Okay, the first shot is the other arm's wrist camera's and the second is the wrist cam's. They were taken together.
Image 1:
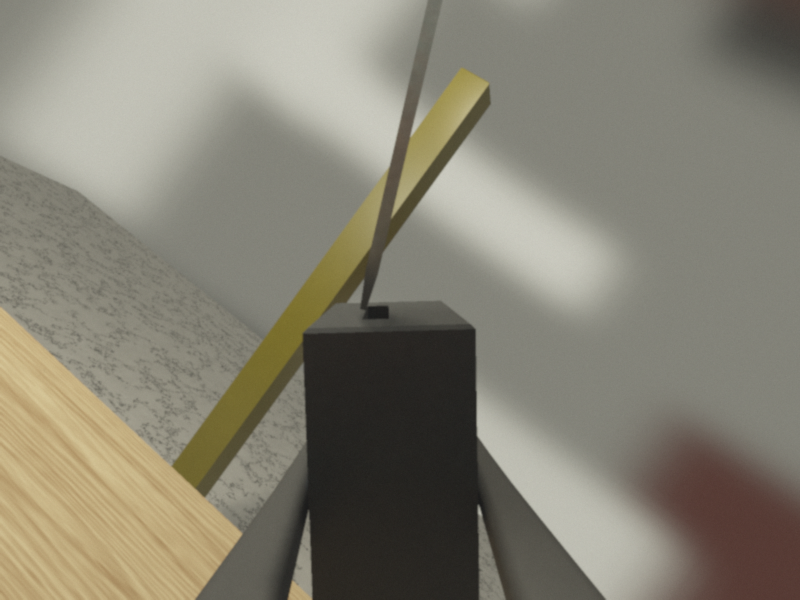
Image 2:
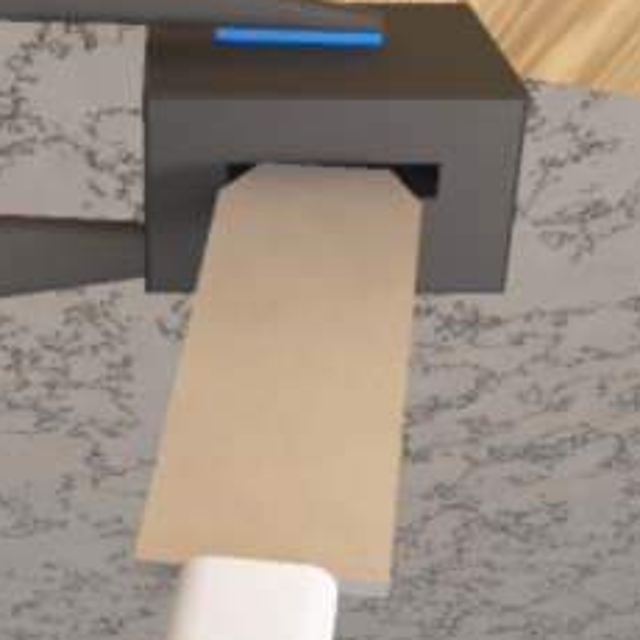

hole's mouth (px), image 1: (376, 311)
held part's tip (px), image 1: (365, 299)
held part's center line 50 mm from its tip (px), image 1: (427, 34)
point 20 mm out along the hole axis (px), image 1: (374, 211)
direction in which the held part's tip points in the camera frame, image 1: [-0.23, 0.95, 0.22]
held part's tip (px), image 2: (325, 170)
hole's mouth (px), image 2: (332, 181)
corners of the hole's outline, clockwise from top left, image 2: (227, 163), (440, 162), (437, 198), (226, 199)
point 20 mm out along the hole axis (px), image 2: (346, 233)
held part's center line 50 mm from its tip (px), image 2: (284, 422)
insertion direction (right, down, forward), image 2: [0.00, -0.58, 0.82]
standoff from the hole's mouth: 2.6 mm
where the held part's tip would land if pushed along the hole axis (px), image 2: (323, 164)
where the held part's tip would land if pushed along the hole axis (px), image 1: (365, 312)
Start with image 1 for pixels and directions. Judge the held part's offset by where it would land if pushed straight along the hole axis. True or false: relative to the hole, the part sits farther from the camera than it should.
False
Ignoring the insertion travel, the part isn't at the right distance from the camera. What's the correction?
Move it farther from the camera.
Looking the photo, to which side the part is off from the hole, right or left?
Left
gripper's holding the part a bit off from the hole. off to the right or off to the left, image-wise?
to the left
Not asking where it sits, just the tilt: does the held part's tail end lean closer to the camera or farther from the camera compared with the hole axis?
closer
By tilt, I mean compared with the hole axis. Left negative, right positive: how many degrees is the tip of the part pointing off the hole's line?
-14°
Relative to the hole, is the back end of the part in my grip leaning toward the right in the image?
Yes
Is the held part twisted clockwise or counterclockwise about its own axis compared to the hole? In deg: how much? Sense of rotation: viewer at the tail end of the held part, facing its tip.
0°
